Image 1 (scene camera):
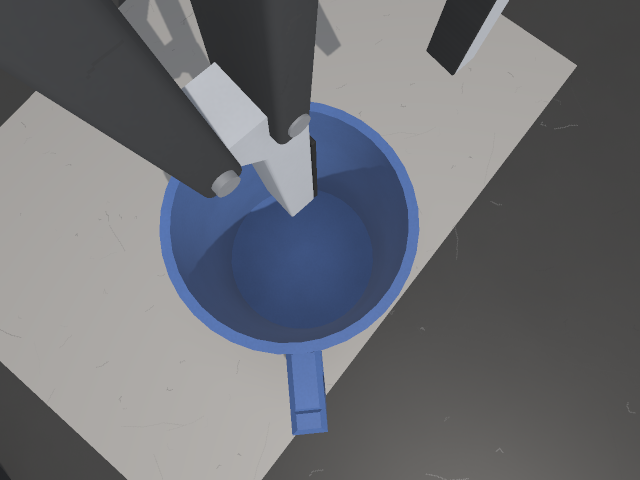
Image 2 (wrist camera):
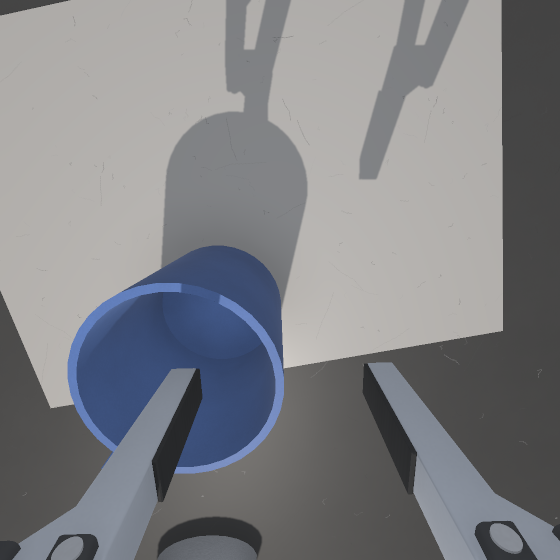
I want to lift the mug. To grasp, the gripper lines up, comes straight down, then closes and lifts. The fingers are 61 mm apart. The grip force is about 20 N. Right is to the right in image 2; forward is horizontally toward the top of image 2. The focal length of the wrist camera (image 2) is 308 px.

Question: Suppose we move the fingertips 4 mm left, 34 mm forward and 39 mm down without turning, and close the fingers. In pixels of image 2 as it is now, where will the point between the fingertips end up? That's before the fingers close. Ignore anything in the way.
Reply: (273, 270)

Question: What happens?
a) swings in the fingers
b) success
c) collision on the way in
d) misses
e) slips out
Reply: c

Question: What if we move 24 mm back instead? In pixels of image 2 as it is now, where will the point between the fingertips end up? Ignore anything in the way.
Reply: (282, 434)

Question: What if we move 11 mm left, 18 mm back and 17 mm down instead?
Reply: (256, 395)

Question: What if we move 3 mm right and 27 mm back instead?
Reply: (289, 439)
